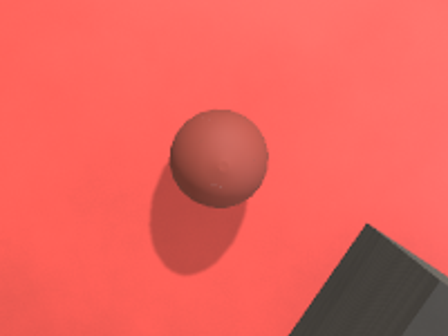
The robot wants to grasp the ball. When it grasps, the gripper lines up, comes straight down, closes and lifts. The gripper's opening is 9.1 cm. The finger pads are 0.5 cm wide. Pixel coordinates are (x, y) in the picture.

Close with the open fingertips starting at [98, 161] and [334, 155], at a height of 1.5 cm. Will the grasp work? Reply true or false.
true
